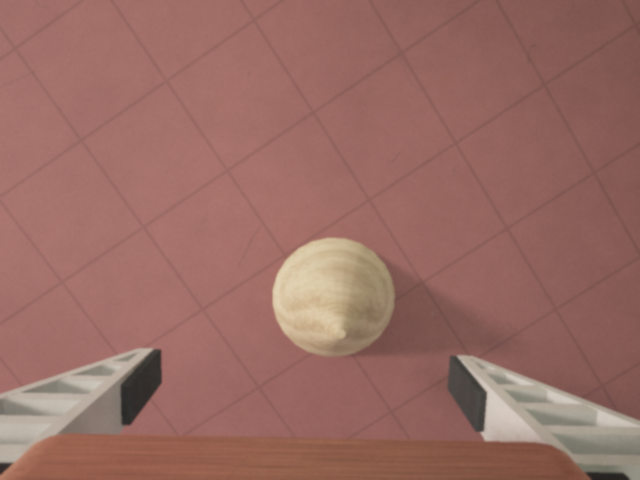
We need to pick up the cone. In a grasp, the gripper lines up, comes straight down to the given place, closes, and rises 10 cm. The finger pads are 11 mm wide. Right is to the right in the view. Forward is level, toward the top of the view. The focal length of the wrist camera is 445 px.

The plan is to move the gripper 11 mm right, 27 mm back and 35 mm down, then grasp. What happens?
The fingers miss it, and close on air.
